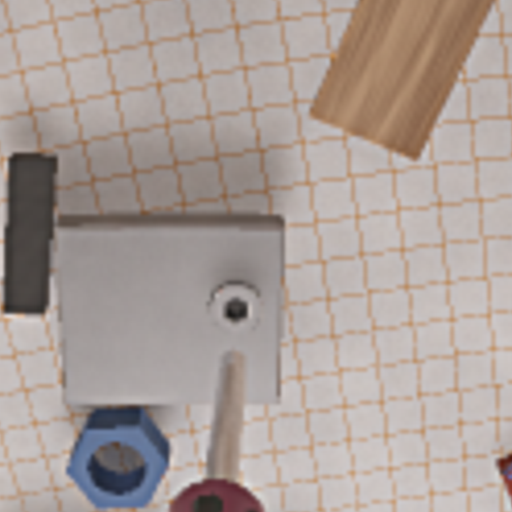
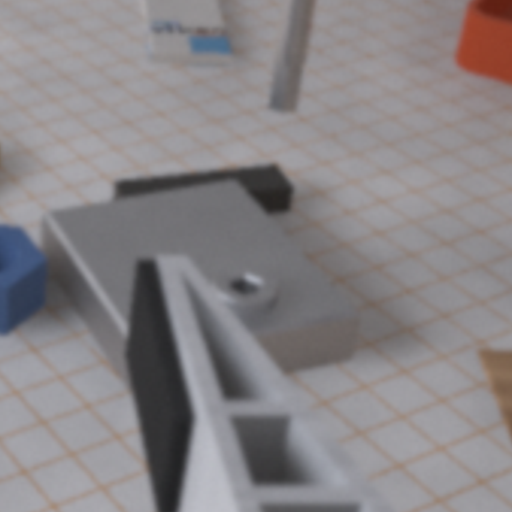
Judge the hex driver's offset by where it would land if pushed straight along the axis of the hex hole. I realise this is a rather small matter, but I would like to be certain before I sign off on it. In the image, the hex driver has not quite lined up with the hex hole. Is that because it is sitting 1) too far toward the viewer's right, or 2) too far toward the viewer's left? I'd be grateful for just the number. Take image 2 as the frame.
1
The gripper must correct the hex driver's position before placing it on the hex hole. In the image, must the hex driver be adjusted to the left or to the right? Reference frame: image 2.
To the left
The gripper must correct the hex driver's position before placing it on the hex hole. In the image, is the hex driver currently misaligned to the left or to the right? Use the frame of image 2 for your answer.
To the right
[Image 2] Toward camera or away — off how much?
2.4 mm away from the camera.
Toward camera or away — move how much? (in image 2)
2.4 mm toward the camera.
